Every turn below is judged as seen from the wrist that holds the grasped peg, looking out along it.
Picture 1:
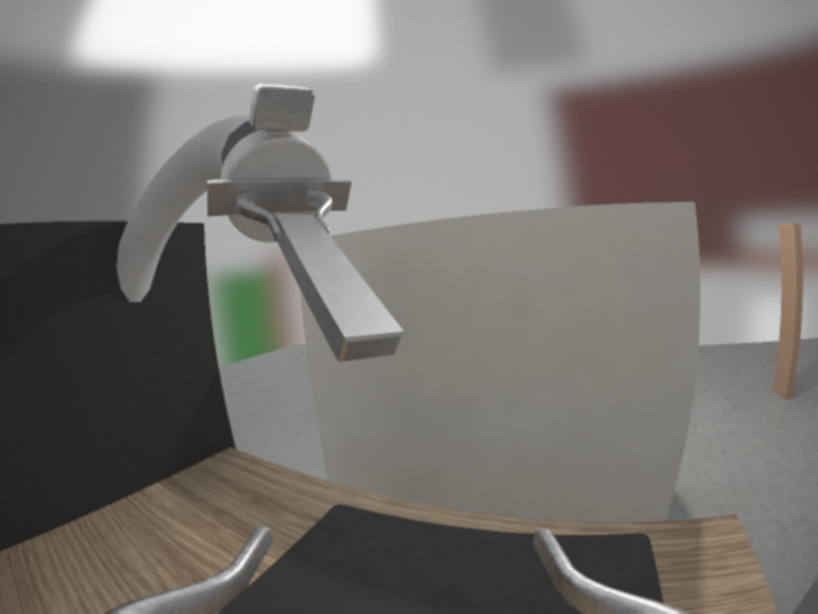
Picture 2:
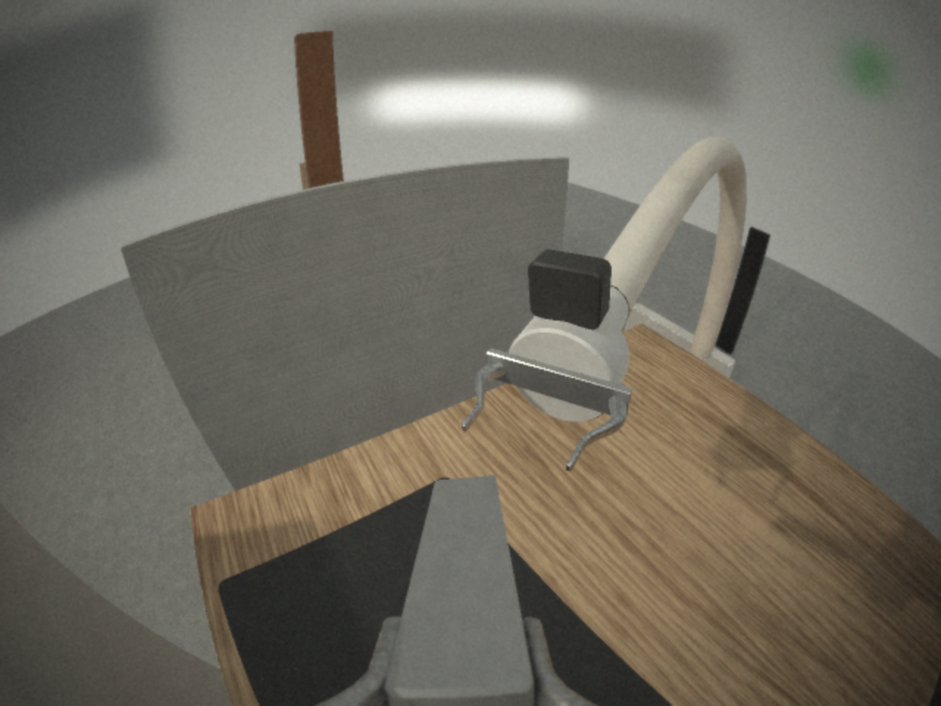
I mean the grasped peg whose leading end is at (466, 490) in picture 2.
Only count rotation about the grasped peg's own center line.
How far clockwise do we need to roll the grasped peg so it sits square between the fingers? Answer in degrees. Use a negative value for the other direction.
5
